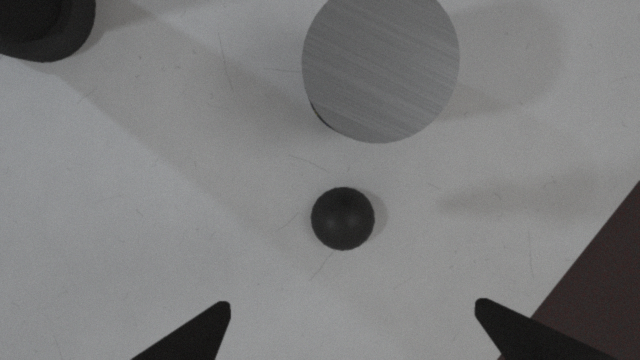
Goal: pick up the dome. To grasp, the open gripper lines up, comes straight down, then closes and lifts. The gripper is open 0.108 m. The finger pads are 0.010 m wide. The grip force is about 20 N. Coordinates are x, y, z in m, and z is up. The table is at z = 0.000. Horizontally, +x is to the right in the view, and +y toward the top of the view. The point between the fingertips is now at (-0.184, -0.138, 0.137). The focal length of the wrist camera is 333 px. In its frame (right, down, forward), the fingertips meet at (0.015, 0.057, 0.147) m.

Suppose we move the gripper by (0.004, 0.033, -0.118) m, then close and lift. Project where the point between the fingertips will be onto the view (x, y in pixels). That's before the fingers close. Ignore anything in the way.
(342, 185)

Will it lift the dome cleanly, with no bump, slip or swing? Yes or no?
No

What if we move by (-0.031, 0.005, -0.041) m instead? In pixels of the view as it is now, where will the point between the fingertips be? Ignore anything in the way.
(289, 261)

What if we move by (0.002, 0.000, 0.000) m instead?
(357, 309)

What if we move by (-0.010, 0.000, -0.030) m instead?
(328, 278)

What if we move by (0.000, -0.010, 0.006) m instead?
(354, 337)

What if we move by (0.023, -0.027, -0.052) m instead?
(381, 301)

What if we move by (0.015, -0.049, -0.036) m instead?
(370, 352)

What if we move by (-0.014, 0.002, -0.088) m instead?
(320, 237)

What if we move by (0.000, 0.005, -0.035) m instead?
(346, 264)
